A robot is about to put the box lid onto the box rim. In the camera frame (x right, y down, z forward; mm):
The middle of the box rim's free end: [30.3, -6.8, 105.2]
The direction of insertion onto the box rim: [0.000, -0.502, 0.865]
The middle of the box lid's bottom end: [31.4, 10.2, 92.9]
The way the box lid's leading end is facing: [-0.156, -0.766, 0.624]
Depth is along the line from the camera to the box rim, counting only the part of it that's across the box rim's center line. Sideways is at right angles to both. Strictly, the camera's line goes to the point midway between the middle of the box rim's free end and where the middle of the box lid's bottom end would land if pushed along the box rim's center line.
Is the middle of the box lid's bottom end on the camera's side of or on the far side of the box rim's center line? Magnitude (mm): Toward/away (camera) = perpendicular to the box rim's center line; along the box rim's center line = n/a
Far side, 7.9 mm
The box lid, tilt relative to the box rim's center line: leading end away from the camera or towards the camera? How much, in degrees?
Towards, 22.3°
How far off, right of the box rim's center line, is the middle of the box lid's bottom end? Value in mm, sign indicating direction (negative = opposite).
-3.5
